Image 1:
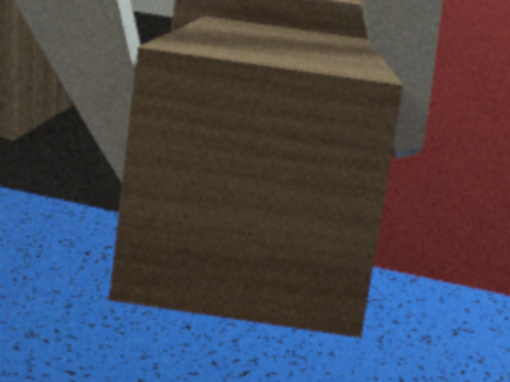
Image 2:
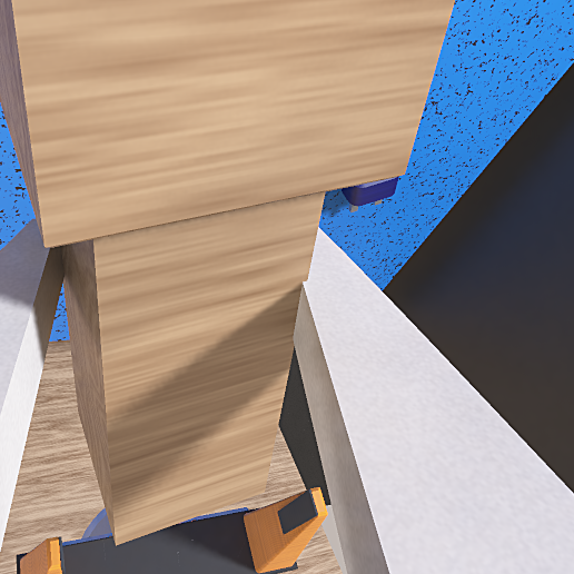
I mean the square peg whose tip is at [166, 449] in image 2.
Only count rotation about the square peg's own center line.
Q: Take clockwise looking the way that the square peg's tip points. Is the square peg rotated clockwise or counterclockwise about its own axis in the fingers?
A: Counterclockwise

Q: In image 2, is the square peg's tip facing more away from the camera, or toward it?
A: Away

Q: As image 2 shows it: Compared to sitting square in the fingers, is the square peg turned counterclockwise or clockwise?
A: Counterclockwise

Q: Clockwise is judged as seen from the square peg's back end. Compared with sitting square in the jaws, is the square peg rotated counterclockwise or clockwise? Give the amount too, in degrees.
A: Counterclockwise, 20°
